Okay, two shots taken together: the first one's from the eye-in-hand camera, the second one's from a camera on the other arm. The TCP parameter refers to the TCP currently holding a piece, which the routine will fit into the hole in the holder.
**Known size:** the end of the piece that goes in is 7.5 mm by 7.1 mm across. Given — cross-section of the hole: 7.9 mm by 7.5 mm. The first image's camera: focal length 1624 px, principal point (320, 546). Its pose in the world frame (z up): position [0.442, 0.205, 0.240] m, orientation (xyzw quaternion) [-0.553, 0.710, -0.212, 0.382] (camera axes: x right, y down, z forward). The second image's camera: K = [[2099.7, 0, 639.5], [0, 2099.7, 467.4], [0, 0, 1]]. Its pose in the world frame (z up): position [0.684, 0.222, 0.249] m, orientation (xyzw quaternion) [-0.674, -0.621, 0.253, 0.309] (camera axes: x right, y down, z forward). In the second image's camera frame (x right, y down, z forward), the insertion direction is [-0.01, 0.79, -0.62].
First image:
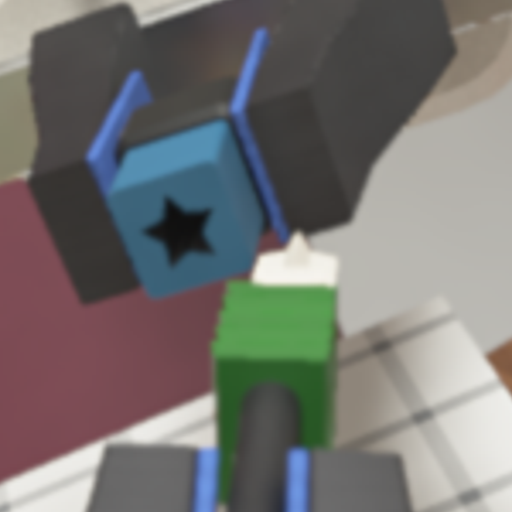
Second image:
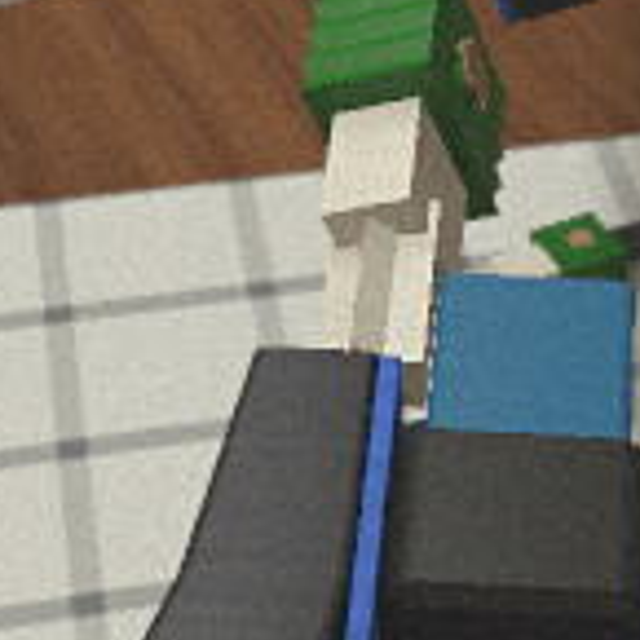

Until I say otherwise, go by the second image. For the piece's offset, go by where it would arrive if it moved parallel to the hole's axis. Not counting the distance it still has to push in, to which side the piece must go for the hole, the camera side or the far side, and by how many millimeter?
To the camera side, 7.1 mm.
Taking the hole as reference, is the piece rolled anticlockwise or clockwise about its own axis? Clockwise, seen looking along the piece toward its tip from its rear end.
Clockwise
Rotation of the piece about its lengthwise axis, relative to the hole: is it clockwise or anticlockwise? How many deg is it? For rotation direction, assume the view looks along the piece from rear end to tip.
19° clockwise
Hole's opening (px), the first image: (180, 231)
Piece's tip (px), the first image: (298, 268)
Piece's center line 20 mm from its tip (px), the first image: (284, 356)
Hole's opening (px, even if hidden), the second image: (535, 344)
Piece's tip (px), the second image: (374, 383)
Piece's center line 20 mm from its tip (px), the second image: (401, 163)
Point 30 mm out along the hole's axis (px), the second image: (555, 20)
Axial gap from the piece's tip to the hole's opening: 0.17 cm
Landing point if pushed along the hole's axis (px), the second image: (371, 404)
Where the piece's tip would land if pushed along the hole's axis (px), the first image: (299, 261)
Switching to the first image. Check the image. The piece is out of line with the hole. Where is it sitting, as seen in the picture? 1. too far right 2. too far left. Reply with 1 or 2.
1
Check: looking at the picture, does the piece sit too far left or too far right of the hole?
Too far right
